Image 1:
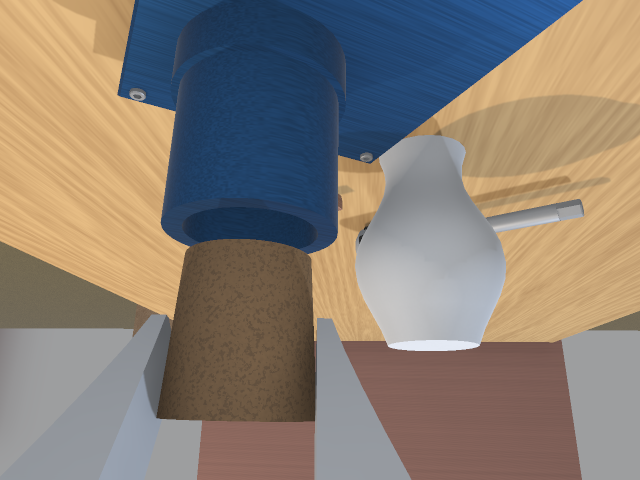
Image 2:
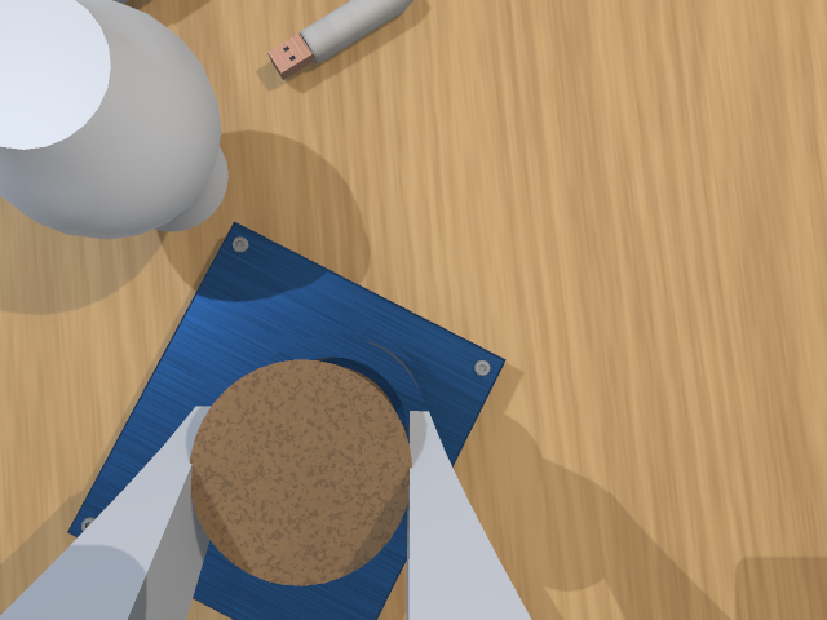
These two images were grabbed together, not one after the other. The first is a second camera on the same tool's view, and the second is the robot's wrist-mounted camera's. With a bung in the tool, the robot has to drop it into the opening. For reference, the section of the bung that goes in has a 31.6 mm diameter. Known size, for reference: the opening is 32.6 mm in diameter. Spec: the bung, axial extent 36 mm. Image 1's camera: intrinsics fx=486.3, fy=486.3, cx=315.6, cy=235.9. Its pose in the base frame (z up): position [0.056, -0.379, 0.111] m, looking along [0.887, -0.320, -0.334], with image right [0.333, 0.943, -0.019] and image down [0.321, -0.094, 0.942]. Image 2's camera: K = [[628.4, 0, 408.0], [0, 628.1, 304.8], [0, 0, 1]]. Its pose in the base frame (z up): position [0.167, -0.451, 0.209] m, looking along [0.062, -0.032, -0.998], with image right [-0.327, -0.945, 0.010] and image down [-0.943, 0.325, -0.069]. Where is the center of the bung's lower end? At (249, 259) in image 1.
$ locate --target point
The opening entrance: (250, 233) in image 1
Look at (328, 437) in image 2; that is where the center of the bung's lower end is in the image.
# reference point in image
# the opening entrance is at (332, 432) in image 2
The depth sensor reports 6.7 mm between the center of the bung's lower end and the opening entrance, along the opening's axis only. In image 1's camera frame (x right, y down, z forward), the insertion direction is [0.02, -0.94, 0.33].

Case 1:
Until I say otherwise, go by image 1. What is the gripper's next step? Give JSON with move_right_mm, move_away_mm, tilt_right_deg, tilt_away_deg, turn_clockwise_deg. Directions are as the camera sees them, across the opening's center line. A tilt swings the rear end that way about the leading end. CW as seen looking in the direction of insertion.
{"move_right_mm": 0.0, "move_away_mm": 0.3, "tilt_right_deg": 0, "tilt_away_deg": 0, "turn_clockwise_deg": 0}
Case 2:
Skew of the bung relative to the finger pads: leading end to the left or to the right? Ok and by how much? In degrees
0 degrees
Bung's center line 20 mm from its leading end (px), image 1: (243, 345)
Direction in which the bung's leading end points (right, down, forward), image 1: [0.02, -0.94, 0.33]
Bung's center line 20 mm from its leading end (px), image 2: (315, 454)
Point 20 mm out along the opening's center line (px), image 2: (320, 446)
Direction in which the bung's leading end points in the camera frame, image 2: [-0.01, 0.07, 1.00]
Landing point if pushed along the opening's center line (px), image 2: (332, 433)
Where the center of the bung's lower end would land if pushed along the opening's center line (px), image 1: (251, 232)
